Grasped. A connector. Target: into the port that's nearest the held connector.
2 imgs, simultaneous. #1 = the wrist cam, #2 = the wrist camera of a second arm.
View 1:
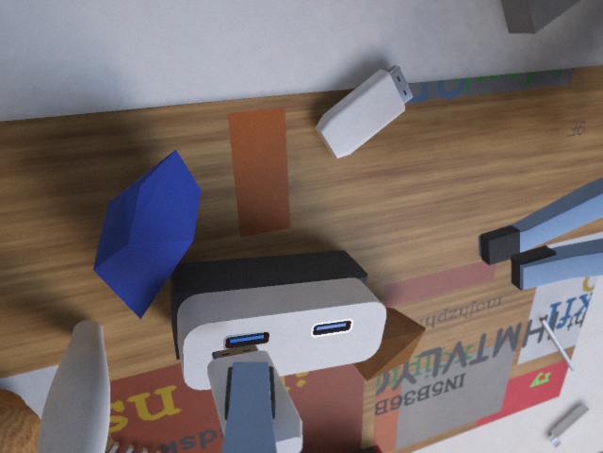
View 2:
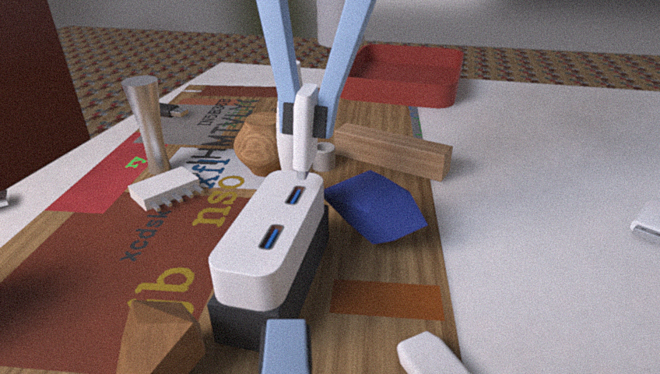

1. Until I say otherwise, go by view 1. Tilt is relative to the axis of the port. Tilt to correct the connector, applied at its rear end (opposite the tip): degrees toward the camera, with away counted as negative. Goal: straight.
-3.6°
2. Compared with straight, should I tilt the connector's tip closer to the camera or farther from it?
Closer to the camera.
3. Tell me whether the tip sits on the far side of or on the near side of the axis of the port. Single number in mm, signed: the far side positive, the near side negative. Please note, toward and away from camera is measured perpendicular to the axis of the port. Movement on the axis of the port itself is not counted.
-5.4
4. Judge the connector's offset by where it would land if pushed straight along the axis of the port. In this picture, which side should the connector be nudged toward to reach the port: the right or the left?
It should be nudged toward the right.
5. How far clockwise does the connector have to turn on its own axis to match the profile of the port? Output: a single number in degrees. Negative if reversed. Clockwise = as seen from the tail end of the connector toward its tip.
+1.5
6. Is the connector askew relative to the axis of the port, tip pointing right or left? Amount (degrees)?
left, 1.6°
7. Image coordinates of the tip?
x=234, y=353
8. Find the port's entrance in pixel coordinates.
x=247, y=340
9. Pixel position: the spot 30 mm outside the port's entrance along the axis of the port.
x=270, y=398
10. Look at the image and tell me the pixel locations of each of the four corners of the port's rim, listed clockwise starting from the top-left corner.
x=225, y=337, x=269, y=331, x=268, y=342, x=225, y=349
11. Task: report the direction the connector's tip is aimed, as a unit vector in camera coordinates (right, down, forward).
[-0.34, -0.33, 0.88]
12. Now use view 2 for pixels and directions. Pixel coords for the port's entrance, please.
x=295, y=194
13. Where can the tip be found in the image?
x=305, y=172
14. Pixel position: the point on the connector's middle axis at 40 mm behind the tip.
x=307, y=97
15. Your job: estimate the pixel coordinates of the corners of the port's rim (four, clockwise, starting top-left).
x=295, y=185, x=305, y=187, x=295, y=204, x=285, y=203
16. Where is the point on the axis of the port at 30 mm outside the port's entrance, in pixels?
x=292, y=141
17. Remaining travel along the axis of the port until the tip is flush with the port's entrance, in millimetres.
9.8 mm
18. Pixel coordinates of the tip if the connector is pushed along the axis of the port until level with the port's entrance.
x=305, y=188
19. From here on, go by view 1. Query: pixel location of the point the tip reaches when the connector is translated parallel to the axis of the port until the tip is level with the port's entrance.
x=228, y=335
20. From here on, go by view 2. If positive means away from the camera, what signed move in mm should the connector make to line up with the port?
-5.9 mm
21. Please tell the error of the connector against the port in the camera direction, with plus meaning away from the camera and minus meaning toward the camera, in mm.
+5.9 mm
